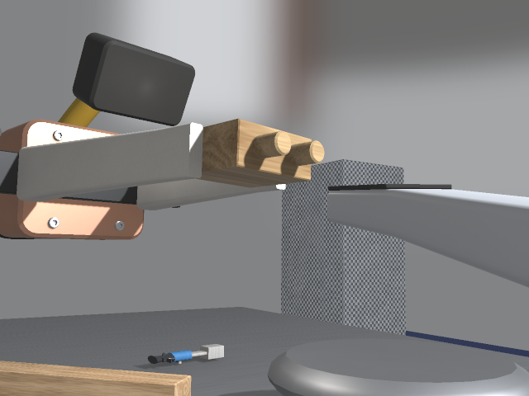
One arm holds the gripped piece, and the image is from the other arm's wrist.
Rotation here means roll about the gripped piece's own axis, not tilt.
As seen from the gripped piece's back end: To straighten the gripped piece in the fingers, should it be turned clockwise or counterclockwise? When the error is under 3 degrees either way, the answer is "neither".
neither
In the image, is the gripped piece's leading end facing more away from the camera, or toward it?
toward
